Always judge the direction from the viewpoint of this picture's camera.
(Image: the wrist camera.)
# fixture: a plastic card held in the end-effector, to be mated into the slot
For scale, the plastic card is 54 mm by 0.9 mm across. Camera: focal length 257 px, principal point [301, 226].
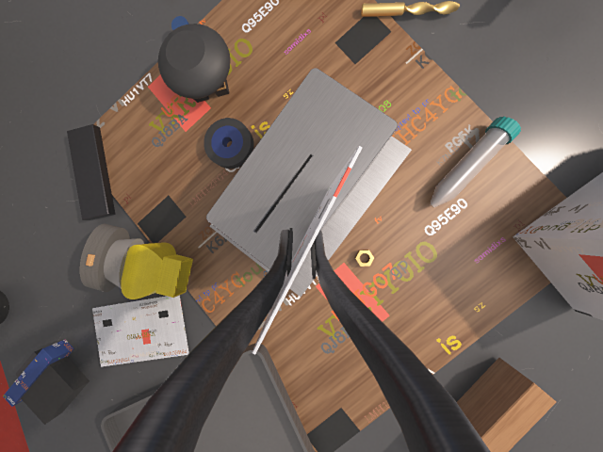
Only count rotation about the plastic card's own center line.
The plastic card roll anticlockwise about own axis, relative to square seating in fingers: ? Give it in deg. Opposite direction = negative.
-27
